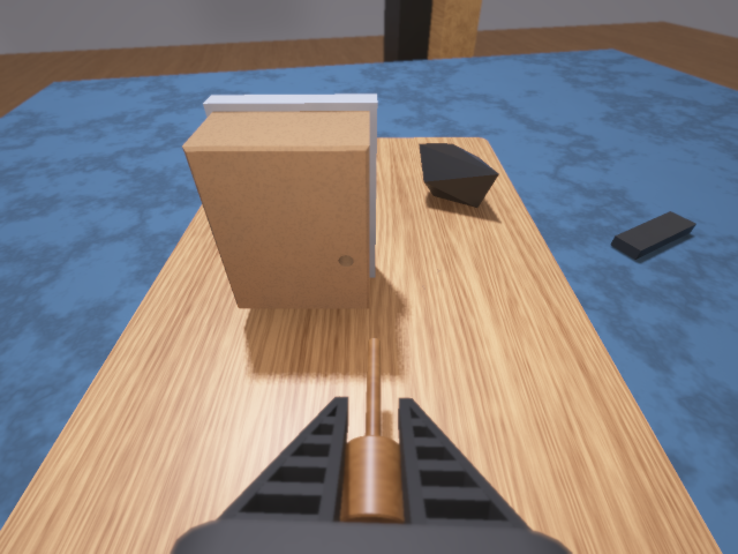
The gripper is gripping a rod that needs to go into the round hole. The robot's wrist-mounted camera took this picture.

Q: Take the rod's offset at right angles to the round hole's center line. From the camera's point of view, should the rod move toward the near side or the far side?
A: Toward the near side.
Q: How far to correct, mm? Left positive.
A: 12 mm
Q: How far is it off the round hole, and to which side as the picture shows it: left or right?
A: 12 mm to the right
